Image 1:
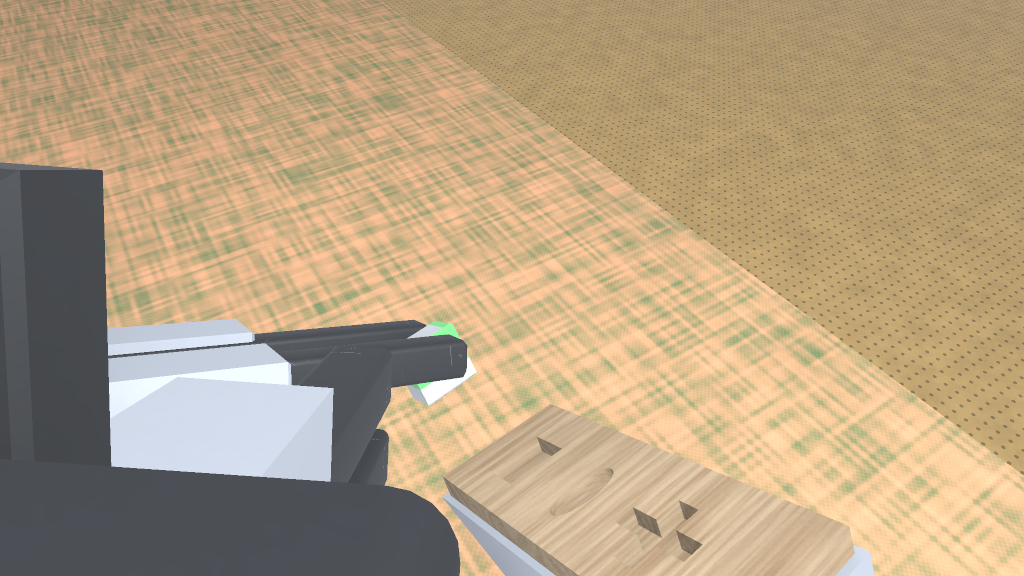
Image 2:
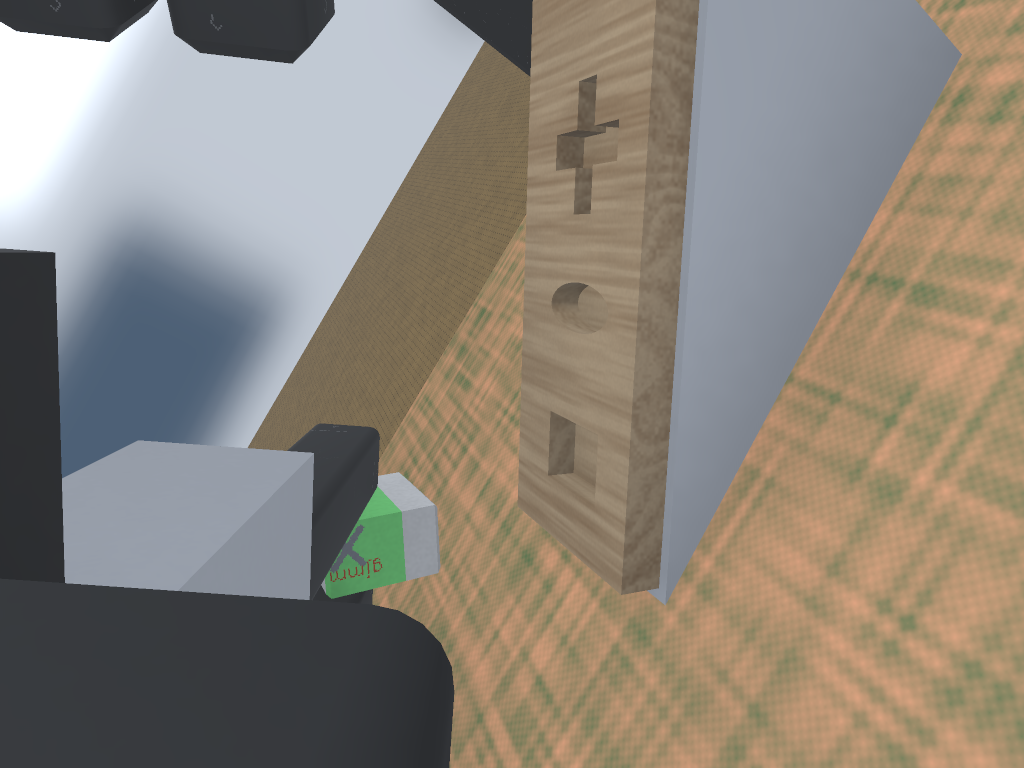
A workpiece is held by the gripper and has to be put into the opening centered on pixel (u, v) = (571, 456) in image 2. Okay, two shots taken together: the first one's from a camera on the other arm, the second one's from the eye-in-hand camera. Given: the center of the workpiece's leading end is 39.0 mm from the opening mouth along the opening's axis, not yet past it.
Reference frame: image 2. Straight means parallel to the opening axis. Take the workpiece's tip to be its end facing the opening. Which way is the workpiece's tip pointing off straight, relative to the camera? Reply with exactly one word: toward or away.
away
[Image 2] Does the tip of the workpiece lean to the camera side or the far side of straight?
It leans to the far side, by 2°.
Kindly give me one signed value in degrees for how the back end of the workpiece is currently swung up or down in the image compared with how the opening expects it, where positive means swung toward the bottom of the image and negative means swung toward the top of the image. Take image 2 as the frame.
+5°
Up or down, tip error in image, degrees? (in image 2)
Up 5°
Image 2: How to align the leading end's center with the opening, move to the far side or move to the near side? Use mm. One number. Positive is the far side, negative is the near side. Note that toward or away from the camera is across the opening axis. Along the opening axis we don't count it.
+14
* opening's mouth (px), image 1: (524, 459)
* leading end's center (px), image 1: (445, 386)
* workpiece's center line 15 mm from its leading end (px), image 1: (426, 349)
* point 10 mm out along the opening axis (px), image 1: (516, 436)
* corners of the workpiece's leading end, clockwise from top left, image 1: (416, 399), (459, 369), (474, 374), (430, 405)
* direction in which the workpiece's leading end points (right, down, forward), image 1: [0.40, 0.87, 0.28]
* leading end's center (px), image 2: (421, 519)
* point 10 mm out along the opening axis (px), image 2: (530, 460)
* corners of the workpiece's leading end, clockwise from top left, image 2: (403, 475), (437, 506), (440, 567), (406, 530)
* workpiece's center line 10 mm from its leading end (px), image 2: (368, 530)
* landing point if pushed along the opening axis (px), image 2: (606, 497)
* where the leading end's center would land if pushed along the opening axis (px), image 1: (483, 480)
